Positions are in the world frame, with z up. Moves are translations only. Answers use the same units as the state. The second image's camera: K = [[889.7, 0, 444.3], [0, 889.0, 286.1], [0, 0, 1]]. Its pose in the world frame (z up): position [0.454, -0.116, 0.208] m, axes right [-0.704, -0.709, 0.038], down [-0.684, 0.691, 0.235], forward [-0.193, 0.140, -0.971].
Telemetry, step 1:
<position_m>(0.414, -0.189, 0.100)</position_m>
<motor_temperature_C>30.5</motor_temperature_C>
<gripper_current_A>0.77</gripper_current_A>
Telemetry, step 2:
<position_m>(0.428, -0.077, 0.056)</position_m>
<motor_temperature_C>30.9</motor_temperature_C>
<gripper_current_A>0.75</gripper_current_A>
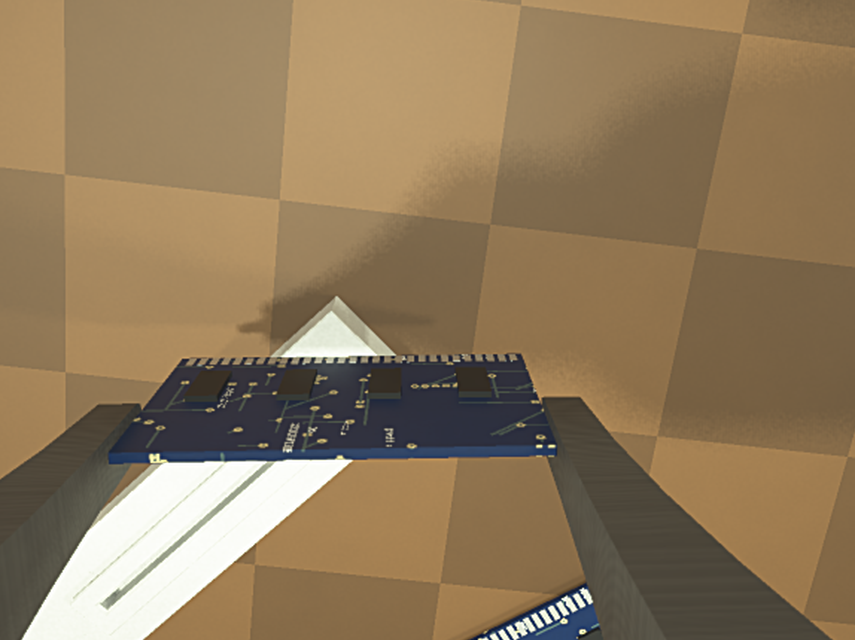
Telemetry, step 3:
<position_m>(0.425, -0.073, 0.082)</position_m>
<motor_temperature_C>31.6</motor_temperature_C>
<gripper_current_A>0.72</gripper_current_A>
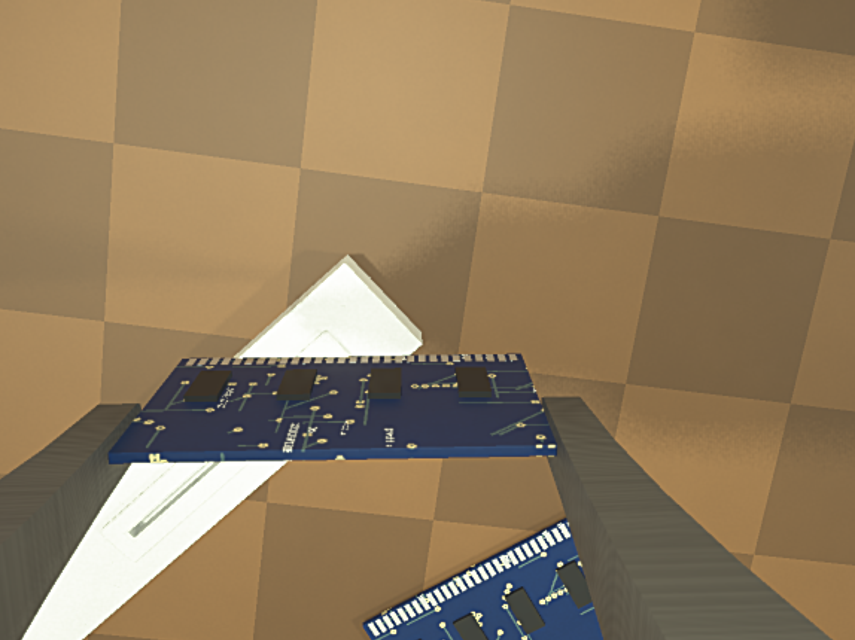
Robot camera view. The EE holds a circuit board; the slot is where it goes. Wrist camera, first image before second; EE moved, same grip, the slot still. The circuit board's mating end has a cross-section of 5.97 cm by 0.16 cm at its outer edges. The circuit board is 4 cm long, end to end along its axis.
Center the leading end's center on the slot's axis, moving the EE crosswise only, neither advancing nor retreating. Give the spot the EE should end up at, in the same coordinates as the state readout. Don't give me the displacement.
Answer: (0.424, -0.030, 0.082)
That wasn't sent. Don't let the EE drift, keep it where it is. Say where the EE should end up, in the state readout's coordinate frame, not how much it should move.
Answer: (0.425, -0.073, 0.082)
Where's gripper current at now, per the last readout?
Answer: 0.72 A
